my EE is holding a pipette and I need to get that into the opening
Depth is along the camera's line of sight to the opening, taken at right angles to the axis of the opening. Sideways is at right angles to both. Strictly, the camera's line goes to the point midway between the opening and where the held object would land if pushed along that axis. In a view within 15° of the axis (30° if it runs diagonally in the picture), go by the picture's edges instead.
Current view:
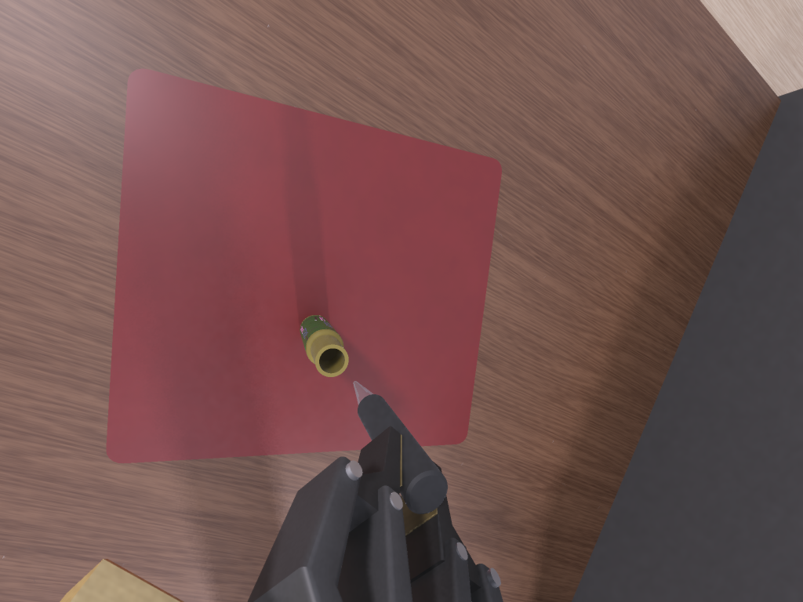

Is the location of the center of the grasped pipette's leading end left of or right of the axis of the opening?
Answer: Right
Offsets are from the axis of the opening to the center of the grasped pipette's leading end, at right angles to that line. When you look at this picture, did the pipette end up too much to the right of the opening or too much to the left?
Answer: right
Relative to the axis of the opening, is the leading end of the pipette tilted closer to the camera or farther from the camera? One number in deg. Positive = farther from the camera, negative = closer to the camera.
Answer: -1.4
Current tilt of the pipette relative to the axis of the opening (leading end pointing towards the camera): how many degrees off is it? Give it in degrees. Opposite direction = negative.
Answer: 1.4
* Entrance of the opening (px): [332, 360]
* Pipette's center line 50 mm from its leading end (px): [379, 420]
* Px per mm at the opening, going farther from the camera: 1.3
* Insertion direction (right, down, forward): [-0.33, -0.10, 0.94]
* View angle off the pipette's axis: 23.6°
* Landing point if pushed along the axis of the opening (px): [338, 355]
